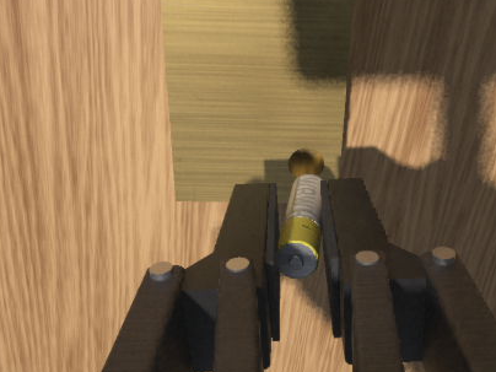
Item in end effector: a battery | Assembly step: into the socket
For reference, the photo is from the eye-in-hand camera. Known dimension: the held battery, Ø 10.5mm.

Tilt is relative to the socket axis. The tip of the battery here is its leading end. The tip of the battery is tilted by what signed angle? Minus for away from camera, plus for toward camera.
-8°

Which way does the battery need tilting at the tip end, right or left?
Left

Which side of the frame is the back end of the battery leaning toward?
Left
